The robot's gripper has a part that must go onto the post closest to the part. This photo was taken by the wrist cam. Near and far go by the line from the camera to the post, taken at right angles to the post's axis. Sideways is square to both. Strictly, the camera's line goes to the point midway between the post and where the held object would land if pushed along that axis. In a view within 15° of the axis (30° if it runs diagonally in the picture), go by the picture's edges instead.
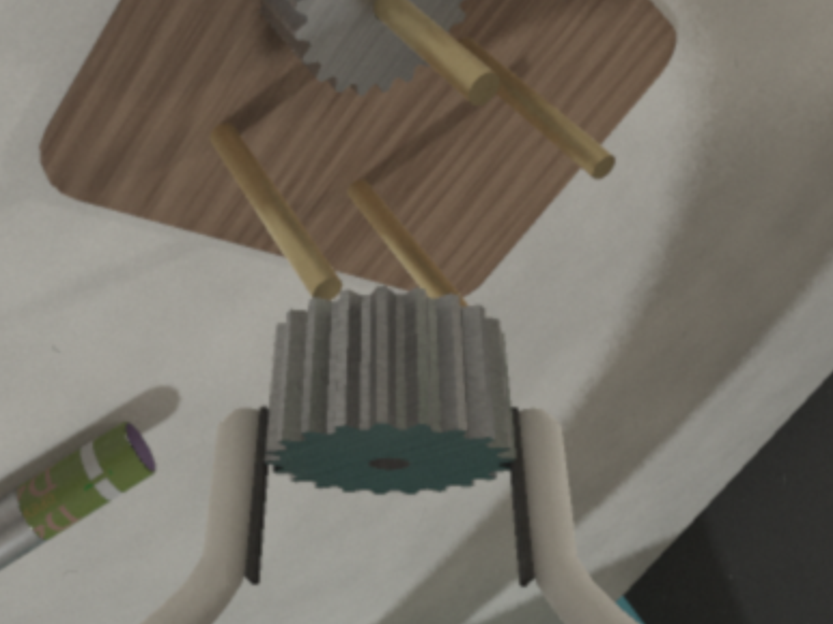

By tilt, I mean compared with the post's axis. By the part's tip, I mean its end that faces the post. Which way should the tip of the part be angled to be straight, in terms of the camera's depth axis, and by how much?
Away from the camera, 3.0°
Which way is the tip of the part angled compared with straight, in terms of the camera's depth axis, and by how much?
Toward the camera, 3.0°
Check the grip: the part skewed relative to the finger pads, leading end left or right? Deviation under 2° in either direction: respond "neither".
neither
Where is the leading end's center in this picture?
(389, 340)
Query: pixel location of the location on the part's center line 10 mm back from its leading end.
(389, 410)
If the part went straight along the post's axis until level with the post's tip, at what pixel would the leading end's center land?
(346, 280)
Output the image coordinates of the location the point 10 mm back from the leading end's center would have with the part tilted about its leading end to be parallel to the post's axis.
(426, 394)
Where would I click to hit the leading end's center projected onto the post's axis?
(369, 352)
